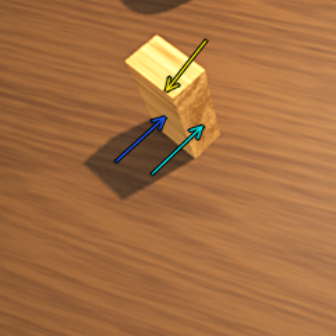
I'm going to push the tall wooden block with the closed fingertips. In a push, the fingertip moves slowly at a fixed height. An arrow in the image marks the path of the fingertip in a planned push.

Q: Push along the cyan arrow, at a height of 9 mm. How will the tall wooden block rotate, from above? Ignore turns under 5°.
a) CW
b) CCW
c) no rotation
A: b
